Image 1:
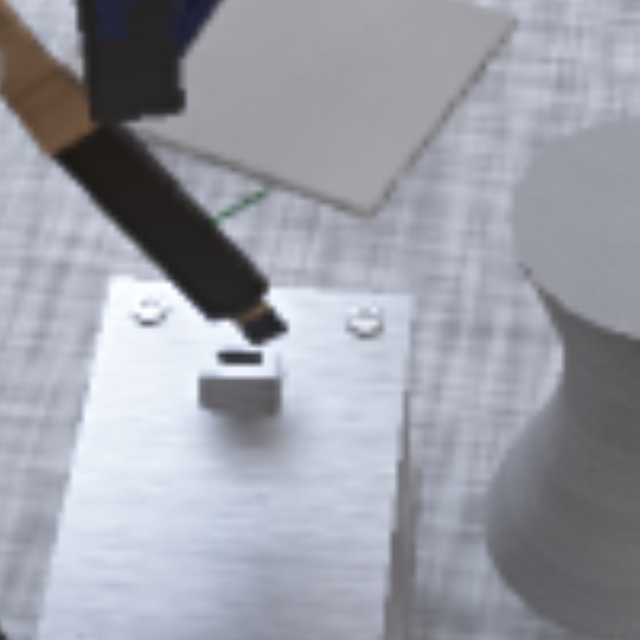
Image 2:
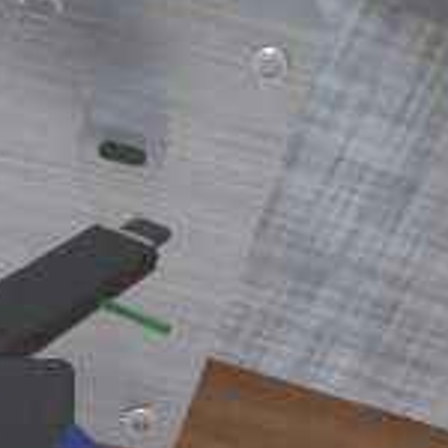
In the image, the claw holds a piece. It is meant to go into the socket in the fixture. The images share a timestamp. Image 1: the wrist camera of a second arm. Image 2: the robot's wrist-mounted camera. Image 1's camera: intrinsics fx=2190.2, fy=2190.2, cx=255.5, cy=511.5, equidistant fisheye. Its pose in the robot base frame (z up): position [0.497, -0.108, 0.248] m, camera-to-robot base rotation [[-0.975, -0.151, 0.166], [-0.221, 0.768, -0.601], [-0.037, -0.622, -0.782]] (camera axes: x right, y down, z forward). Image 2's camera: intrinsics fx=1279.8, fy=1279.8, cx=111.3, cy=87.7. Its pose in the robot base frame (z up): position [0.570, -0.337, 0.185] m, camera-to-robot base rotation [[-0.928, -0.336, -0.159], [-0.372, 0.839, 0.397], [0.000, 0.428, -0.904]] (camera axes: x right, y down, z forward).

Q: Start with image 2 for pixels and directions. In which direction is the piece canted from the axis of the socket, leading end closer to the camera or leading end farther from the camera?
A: Farther
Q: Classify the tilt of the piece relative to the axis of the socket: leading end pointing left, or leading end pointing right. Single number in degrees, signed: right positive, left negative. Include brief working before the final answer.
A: Leading end at [153, 228]
20 mm back along its center line: [48, 296]
If it were straight, that would be at [159, 341]
The difference has a component of 109.8 px left
At about 10.64 px/mm, that's 109.8 / 10.64 = 10.3 mm
Its rear end leans asin(10.3 / 20) = 31° that way, so its leading end points right
Answer: 31
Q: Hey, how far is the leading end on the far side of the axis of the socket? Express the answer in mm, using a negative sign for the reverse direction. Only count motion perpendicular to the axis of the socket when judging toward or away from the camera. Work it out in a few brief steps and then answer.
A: Image 2: leading end at [153, 228], socket at [122, 153]
Image 1: leading end at [271, 336], socket at [239, 357]
Let g be the gap along the axis, d the offset away from image 2's camera, and s the offset to the right in image 2
s ≈ 3.0 mm
In image 2 it looks 8.1 mm out along the axis: 0.47 g + 0.88 d - 0.02 s = 8.1
In image 1 it looks 2.2 mm out along the axis: 0.68 g - 0.73 d + 0.11 s = 2.2
Solving: g = 8.1 mm, d = 5.0 mm
Answer: 5.0
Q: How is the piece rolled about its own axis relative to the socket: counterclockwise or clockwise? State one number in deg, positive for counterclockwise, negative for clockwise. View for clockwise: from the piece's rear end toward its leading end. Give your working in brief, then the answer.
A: Across its leading end, its midline runs from [133, 221] to [172, 236]
Matched to the socket, that would run from [134, 218] to [171, 239]
So it's rolled about 10° counterclockwise
Answer: 10
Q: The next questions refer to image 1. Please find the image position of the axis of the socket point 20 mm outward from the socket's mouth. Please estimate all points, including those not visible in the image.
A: [232, 234]
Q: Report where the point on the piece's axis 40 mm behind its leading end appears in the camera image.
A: [51, 102]
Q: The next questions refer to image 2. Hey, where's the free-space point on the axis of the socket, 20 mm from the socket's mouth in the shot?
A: [124, 251]
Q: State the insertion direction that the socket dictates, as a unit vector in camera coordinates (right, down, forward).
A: [0.00, -0.43, 0.90]
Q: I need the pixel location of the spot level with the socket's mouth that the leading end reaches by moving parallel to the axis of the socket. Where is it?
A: [150, 191]
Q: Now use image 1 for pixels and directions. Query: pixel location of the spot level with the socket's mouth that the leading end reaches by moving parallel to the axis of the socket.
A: [273, 383]
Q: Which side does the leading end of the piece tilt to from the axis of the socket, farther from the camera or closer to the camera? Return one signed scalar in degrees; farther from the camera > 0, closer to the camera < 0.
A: -6
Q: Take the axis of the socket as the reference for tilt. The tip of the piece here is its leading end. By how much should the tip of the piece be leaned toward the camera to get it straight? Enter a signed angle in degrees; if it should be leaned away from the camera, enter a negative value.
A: -6°
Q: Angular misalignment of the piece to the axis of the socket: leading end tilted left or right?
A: Right
